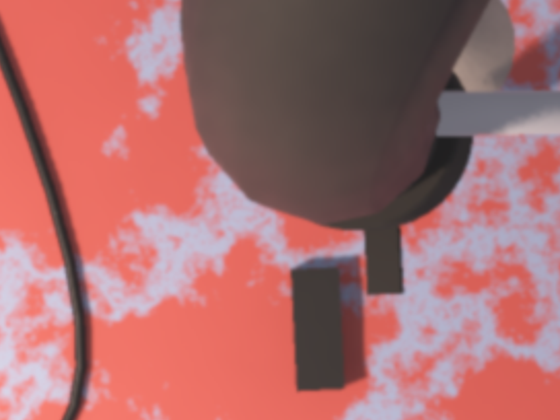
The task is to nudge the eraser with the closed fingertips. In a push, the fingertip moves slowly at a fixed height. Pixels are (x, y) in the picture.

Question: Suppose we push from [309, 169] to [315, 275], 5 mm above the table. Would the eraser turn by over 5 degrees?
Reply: No.

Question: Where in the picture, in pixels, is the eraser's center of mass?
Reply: [317, 328]
